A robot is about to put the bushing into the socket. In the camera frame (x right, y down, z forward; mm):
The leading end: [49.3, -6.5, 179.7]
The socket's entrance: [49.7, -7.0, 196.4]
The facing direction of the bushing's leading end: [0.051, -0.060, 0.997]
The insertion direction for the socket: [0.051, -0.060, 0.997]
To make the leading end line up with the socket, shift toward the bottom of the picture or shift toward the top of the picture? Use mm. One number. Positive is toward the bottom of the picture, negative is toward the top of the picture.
0.5

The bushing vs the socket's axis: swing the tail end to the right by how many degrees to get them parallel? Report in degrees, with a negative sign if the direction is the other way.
0

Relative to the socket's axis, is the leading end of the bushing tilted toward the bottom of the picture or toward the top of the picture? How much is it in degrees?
0 degrees
